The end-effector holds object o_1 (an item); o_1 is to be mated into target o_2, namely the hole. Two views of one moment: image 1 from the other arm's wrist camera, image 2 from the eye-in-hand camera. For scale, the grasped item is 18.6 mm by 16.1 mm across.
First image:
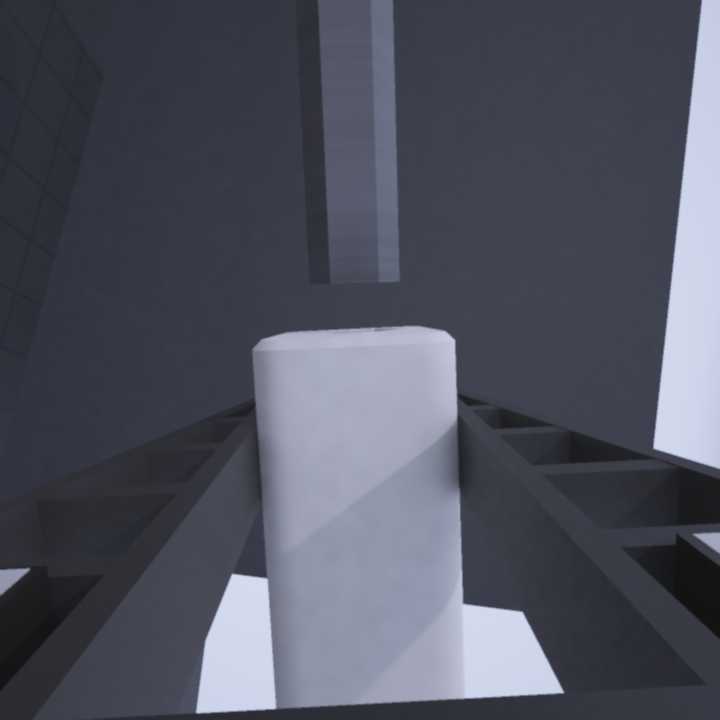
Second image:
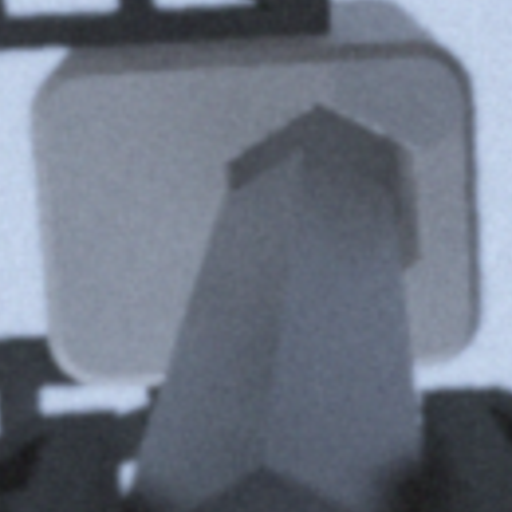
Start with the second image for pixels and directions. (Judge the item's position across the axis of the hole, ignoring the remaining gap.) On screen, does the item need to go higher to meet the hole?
Yes
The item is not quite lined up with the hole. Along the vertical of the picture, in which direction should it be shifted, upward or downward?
Upward
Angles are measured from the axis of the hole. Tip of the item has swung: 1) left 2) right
2
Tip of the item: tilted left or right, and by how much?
Right by 3°
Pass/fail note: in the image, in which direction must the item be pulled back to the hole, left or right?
Right
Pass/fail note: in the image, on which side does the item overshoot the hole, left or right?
Left
